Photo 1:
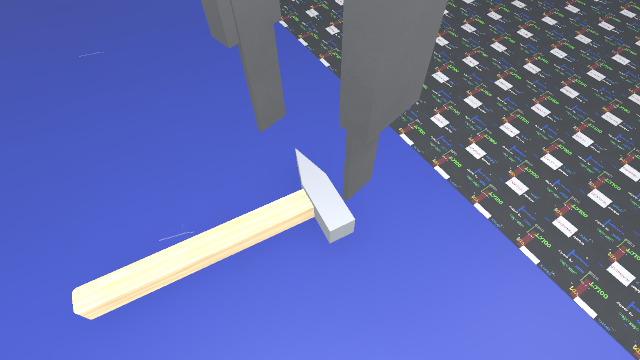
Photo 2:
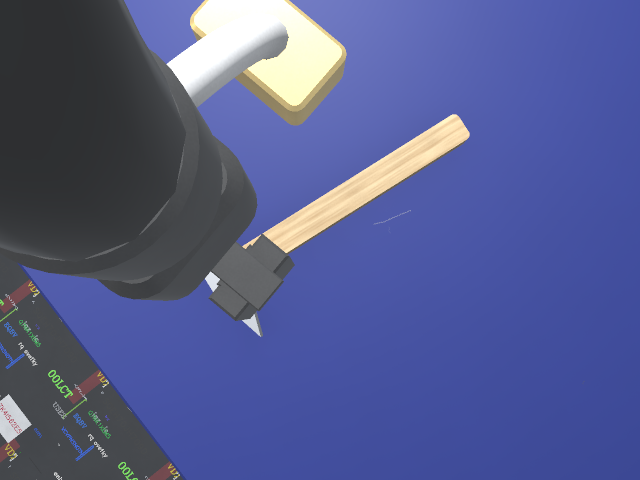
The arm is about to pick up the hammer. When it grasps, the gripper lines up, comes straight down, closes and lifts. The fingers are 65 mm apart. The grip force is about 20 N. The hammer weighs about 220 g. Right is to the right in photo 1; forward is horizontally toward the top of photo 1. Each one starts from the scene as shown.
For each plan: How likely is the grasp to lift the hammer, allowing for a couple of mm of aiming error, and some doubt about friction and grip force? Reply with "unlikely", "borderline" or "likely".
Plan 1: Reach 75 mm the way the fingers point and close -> likely
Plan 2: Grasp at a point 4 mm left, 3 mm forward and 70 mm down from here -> borderline
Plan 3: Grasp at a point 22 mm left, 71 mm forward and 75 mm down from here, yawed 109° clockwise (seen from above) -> unlikely
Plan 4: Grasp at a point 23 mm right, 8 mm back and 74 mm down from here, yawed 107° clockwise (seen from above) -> likely
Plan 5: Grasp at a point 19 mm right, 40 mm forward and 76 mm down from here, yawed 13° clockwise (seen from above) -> unlikely
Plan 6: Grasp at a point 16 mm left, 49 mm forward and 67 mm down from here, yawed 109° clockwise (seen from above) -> likely
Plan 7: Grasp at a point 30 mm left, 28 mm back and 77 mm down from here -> unlikely
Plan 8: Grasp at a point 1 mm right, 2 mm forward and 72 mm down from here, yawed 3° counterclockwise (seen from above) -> likely
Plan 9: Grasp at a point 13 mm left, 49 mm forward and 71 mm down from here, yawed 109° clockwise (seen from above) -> likely
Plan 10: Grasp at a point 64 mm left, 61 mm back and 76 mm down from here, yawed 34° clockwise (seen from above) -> unlikely
